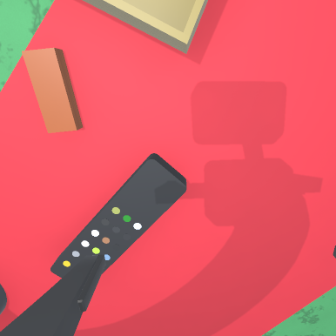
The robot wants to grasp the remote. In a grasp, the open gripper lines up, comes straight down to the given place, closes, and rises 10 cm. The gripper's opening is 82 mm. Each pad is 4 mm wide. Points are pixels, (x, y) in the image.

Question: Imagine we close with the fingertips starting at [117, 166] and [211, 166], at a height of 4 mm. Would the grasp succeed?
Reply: No.
